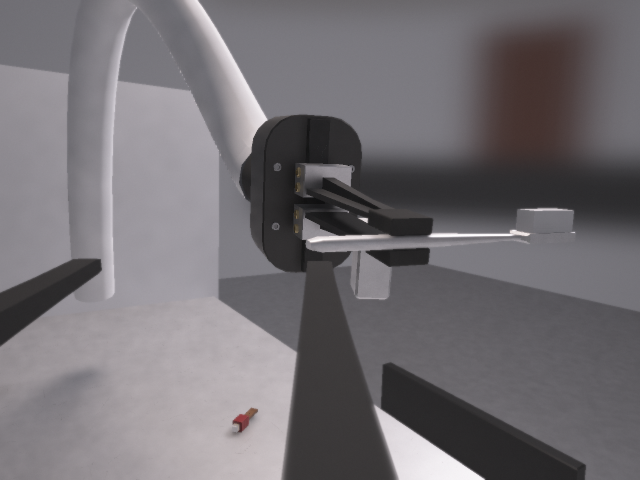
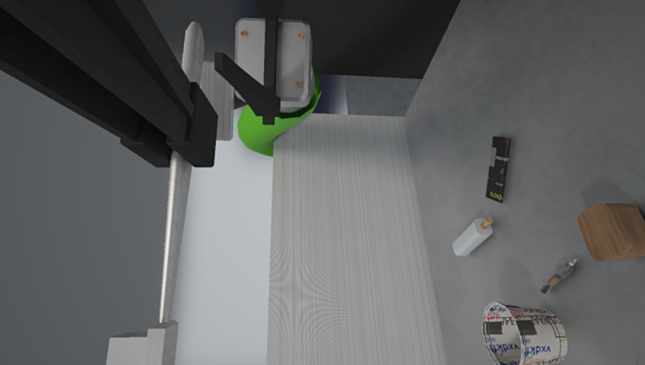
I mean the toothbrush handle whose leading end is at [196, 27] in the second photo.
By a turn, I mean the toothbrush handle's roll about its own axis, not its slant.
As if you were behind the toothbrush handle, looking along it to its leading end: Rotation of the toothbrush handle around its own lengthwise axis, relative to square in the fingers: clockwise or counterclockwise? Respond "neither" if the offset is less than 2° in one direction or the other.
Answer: Clockwise
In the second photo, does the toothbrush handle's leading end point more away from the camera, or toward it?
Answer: Away
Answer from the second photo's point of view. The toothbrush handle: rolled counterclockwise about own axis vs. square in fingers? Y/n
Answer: No
